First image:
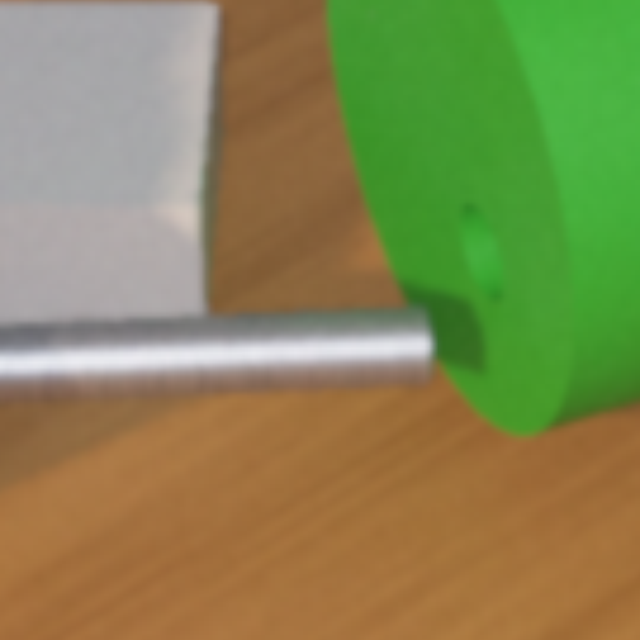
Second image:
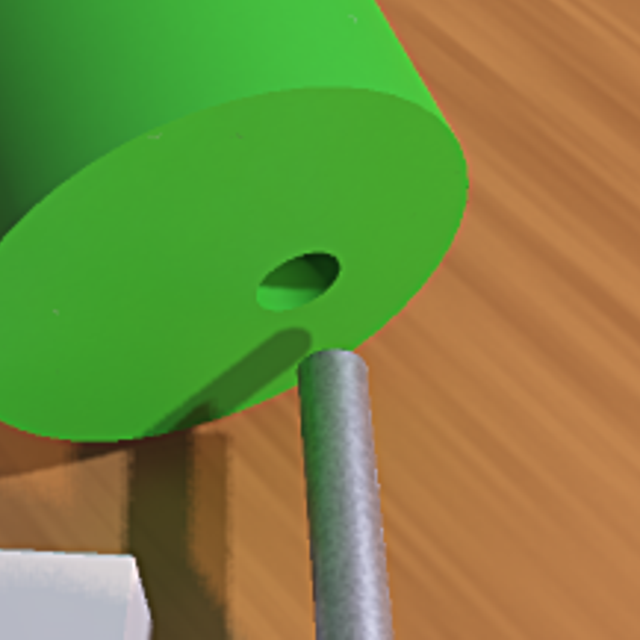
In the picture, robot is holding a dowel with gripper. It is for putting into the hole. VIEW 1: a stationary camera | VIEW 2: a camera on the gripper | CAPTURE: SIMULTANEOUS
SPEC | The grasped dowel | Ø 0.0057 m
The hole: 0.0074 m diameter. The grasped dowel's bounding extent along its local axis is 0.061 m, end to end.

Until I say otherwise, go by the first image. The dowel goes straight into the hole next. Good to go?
Not yet. Tilt the dowel's back end 14° down in the image and 13° closer to the camera, pivoting on its tip. Move the dowel 5 mm up in the image and 4 mm closer to the camera. Then slide it straight in.
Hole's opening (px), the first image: (482, 252)
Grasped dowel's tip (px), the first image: (429, 345)
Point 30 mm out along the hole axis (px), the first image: (94, 367)
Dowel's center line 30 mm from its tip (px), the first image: (14, 363)
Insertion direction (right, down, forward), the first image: [0.91, -0.26, 0.32]
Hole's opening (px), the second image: (298, 281)
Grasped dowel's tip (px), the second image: (331, 365)
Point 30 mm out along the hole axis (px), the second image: (460, 613)
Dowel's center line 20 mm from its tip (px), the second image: (351, 597)
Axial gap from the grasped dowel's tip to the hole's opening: 5 mm
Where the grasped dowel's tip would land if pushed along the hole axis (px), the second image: (310, 322)
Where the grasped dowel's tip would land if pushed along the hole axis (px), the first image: (486, 328)
